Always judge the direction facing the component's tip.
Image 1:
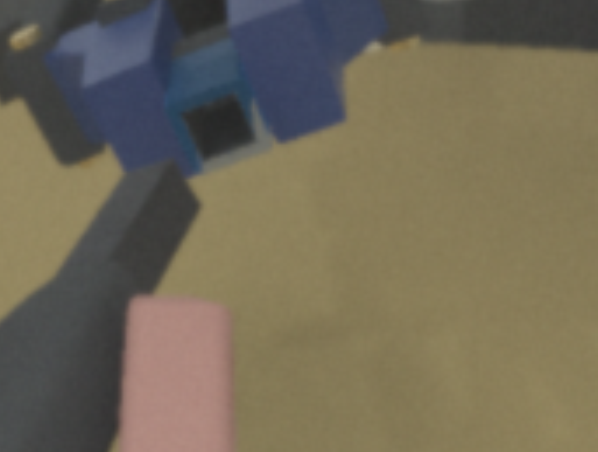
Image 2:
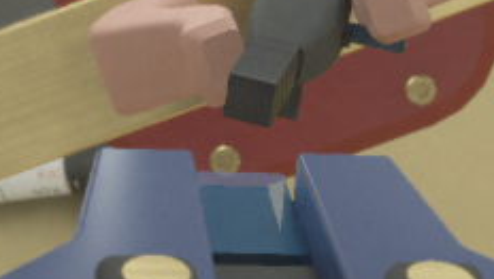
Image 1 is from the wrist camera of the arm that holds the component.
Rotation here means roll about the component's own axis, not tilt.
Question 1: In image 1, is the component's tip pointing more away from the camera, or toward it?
away
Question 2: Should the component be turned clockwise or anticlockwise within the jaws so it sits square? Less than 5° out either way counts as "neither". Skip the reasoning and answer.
anticlockwise
